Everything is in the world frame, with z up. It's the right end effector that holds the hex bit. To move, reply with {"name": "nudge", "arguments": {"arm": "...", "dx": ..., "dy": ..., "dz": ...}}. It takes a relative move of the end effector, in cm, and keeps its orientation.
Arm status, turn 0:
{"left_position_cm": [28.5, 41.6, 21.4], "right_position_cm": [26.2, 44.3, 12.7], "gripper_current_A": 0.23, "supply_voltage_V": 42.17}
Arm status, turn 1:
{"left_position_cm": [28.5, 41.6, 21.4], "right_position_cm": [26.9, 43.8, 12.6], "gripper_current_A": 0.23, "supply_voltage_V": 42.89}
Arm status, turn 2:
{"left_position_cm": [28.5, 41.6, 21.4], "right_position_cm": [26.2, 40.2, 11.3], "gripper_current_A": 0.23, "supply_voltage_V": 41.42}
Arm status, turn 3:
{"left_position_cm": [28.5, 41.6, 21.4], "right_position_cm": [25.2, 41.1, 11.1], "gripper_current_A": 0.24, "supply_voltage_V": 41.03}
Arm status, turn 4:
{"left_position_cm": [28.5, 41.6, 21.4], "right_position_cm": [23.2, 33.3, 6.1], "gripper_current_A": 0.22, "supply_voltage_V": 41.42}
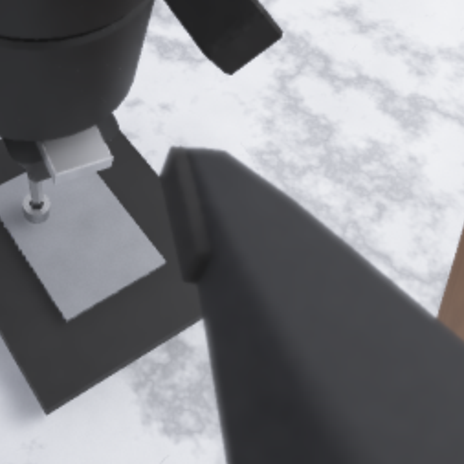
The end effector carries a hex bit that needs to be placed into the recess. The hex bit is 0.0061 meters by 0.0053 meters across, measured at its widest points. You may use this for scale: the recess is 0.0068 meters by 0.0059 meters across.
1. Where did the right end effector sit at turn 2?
[26.2, 40.2, 11.3]
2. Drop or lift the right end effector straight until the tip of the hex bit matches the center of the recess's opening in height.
{"name": "nudge", "arguments": {"arm": "right", "dx": 0.0, "dy": 0.0, "dz": -0.4}}
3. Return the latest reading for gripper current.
0.22 A
